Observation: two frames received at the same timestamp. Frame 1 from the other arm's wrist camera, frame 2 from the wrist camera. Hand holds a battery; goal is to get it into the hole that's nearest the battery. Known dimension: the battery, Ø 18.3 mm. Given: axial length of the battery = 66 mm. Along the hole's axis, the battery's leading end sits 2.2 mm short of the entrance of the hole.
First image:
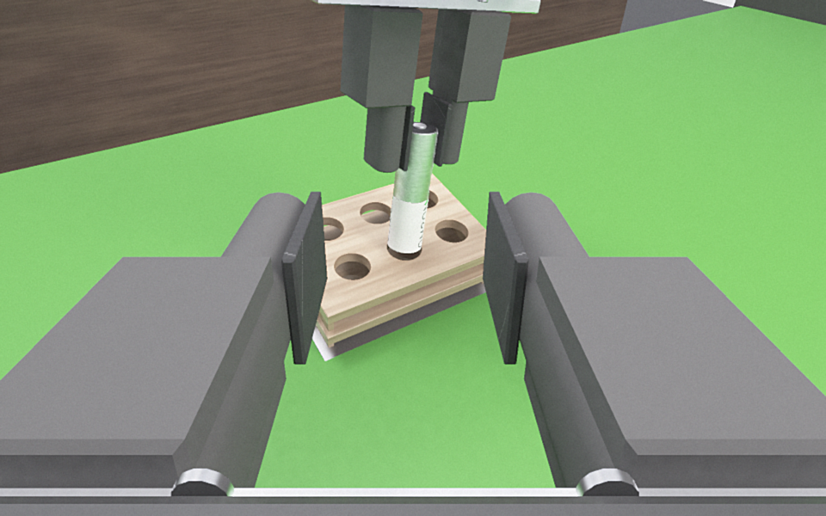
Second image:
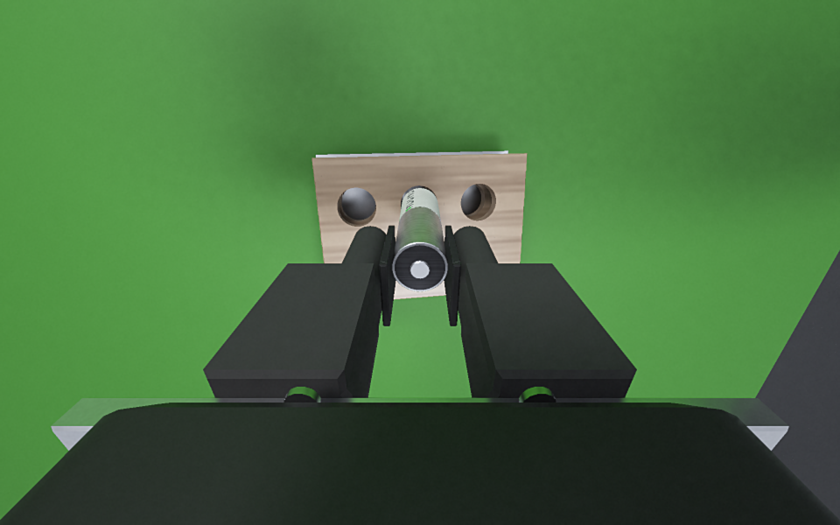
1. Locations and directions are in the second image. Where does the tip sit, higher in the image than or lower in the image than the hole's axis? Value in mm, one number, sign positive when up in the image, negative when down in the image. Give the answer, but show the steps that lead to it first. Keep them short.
Tip at [420, 206], hole at [419, 204]
Gap along the axis ≈ 2.2 mm
Pushed straight in, it lands at [419, 205]
Its miss has a component of 0.6 px down in the image
Scale that way ≈ 1.98 px/mm
Offset = 0.6 / 1.98 = 0.3 mm
So: -0.3
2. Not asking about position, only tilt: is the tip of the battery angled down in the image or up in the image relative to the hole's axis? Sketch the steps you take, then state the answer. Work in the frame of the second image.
Tip at [420, 206]
50 mm back along its center line: [420, 248]
If it were straight, that would be at [440, 220]
The difference has a component of 28.8 px down in the image
At about 2.75 px/mm, that's 28.8 / 2.75 = 10.5 mm
Its tail end leans asin(10.5 / 50) = 12° that way, so its tip points up in the image
So: Up
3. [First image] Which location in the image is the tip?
[404, 244]
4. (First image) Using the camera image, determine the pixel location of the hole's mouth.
[404, 247]
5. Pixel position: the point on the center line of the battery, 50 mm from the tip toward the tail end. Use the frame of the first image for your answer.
[415, 157]
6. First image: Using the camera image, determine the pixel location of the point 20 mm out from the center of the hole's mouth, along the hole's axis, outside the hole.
[407, 220]
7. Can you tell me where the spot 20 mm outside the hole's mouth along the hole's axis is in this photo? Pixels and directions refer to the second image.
[425, 209]
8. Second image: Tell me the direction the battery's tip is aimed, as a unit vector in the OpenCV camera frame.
[0.00, -0.47, 0.88]
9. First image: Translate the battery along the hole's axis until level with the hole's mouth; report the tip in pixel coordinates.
[403, 247]
